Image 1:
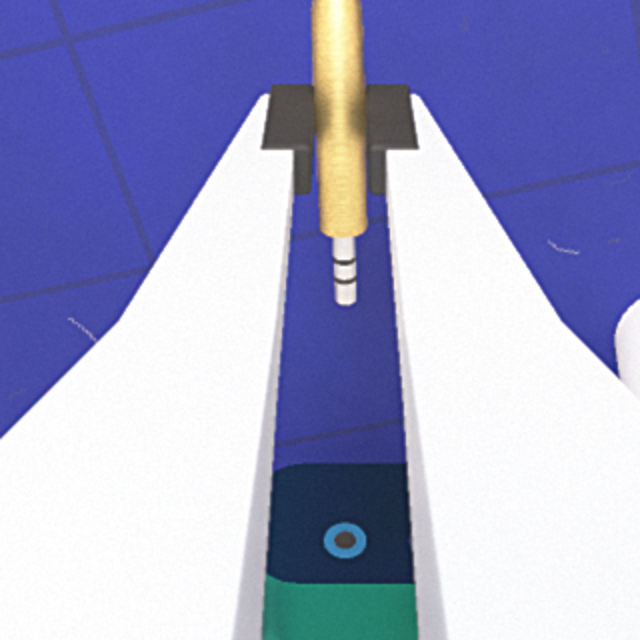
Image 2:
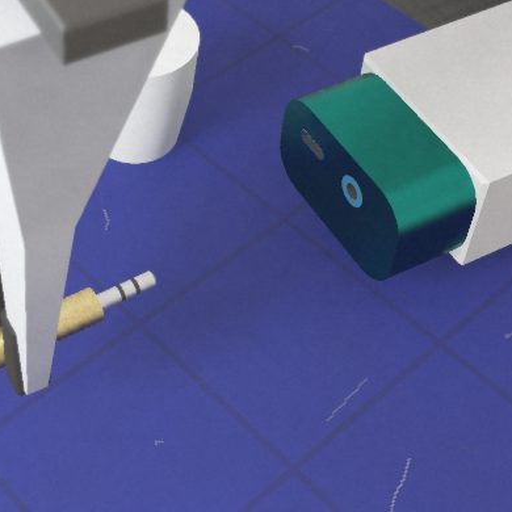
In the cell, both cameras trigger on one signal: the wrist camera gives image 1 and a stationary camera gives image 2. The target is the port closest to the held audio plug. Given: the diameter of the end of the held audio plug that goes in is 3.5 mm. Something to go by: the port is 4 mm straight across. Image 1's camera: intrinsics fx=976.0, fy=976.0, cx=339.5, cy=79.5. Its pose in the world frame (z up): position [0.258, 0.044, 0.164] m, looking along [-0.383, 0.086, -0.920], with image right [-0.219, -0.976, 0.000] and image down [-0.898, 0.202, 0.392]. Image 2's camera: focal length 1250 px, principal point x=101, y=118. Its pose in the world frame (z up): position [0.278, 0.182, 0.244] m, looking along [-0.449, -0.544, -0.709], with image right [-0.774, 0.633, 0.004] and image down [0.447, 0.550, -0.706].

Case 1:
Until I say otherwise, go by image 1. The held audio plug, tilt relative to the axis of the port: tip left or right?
Right
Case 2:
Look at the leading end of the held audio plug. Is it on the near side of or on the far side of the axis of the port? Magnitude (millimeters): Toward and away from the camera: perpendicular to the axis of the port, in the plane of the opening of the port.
Far side, 2 mm
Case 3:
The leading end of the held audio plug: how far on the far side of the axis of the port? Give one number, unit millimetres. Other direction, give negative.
2
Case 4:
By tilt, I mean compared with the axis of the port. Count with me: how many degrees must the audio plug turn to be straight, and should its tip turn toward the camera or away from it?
2 degrees, away from the camera.
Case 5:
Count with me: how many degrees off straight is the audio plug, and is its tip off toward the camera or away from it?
2 degrees, toward the camera.
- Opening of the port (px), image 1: x=345, y=540
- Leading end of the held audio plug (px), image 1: x=345, y=301
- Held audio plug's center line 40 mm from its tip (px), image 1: x=338, y=70
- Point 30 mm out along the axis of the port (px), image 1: x=345, y=409
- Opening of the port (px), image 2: x=352, y=191
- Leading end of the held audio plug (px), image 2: x=153, y=277
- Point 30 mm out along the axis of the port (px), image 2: x=236, y=237
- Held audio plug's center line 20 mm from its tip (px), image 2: x=70, y=315
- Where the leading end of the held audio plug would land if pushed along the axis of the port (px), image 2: x=350, y=198
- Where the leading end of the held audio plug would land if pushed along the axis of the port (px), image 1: x=345, y=529
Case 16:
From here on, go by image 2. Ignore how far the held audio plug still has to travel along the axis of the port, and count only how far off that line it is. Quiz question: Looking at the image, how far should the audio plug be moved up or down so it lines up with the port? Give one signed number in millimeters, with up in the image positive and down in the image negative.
+1 mm
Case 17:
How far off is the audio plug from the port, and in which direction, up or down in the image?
1 mm down
